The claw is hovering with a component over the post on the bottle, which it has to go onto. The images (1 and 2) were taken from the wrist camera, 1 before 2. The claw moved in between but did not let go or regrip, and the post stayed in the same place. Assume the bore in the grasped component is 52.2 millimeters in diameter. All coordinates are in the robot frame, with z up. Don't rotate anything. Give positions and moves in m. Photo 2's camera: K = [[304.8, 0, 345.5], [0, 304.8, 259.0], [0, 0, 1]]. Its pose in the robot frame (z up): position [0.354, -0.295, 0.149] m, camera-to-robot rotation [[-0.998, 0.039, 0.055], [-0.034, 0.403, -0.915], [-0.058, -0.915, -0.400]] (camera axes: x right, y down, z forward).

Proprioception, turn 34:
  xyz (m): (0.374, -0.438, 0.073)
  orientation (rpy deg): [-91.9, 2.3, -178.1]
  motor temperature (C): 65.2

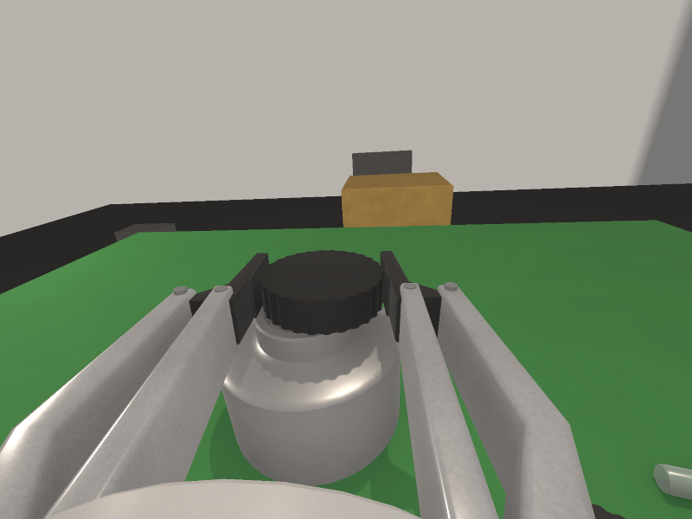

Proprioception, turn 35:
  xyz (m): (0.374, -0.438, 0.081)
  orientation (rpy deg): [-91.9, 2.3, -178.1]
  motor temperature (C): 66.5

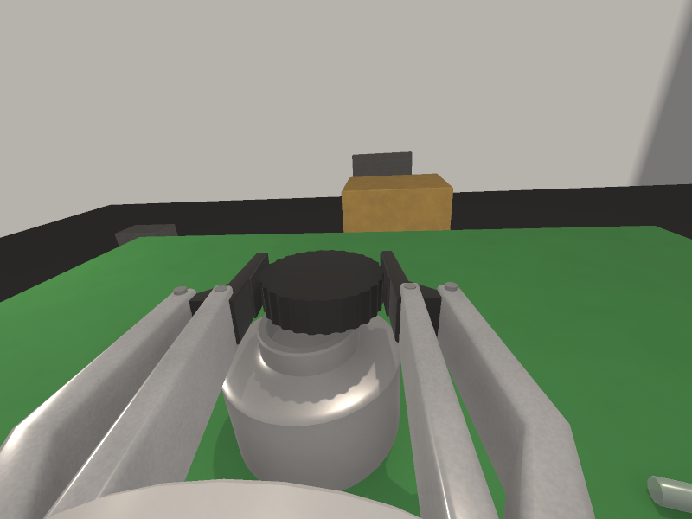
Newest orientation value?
[-91.9, 2.3, -178.1]
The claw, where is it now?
(0.374, -0.438, 0.081)
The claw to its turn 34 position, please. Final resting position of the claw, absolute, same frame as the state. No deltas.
(0.374, -0.438, 0.073)
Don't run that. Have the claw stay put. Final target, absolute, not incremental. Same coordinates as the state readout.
(0.374, -0.438, 0.081)
